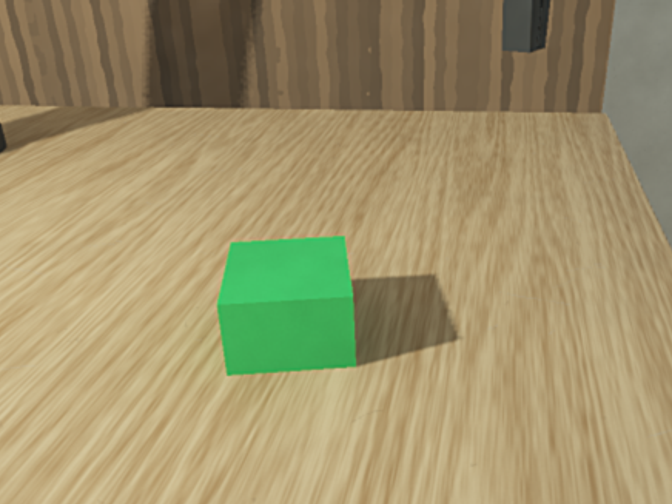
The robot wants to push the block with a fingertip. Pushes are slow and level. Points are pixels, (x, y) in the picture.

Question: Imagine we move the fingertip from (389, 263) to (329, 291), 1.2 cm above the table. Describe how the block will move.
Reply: It slides, and turns counterclockwise by about 5° (seen from above).
